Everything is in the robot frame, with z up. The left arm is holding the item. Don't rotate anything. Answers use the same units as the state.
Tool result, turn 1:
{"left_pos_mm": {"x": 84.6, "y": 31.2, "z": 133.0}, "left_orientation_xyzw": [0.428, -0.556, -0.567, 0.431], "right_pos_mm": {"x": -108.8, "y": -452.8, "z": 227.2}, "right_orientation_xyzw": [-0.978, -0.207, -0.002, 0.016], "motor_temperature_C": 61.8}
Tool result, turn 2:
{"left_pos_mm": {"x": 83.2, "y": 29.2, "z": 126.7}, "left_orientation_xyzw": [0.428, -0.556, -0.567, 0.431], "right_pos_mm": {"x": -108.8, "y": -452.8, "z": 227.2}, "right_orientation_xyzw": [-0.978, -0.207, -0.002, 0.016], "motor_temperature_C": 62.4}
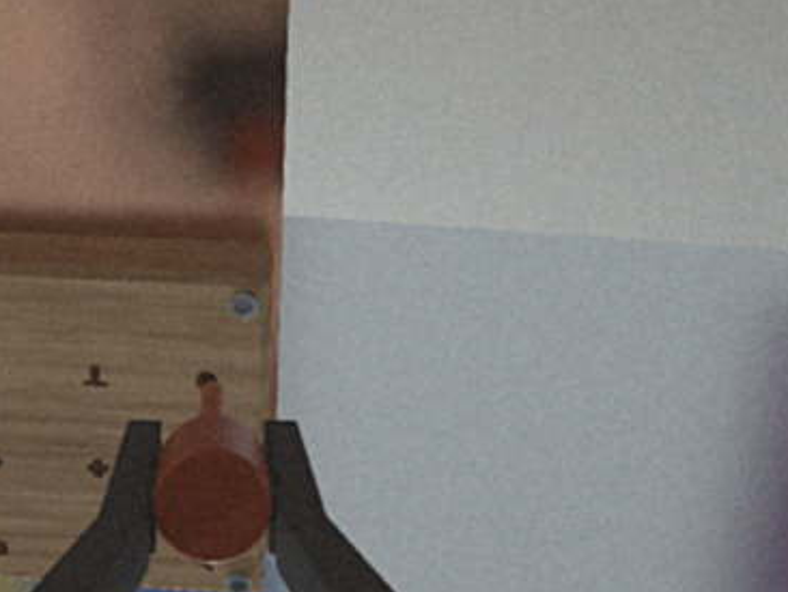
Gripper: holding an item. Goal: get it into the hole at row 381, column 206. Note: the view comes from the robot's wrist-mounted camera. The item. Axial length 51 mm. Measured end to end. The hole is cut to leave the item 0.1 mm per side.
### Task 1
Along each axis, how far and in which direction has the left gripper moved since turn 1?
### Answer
{"x": -1.4, "y": -2.0, "z": -6.3}
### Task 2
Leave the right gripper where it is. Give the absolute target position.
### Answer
{"x": -108.8, "y": -452.8, "z": 227.2}
